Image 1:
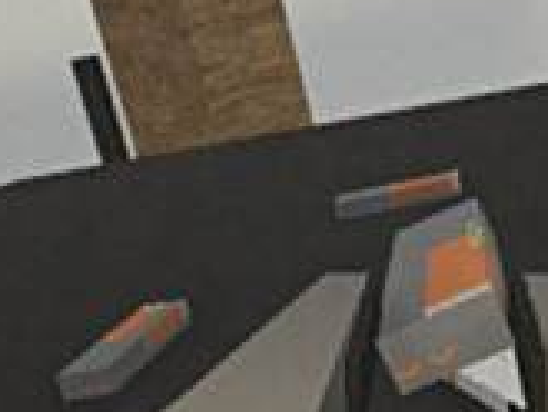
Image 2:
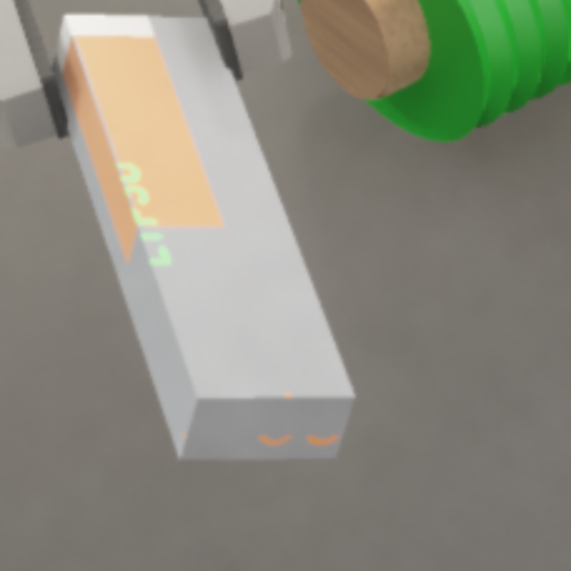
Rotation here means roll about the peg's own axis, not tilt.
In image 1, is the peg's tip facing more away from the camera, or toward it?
Away
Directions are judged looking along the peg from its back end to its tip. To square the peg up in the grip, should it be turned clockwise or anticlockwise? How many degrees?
Clockwise, 25°
